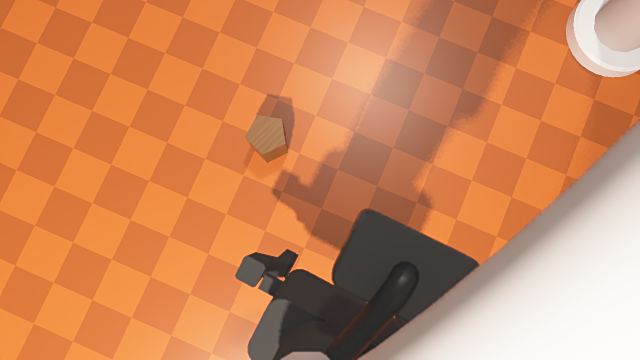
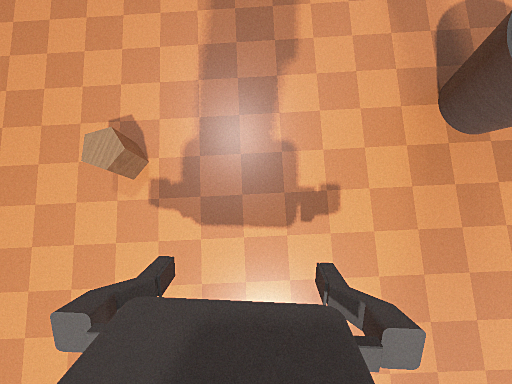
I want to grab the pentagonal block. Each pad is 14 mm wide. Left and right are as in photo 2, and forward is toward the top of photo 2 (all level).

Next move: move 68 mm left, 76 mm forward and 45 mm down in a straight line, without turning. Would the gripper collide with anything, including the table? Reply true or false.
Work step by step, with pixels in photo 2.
Path of the gripper's tip: (244, 269) to (172, 171)
Height above the table: 70 mm to 24 mm
After 96 mm, a finger hits the pentagonal block at (114, 172).
Answer: true
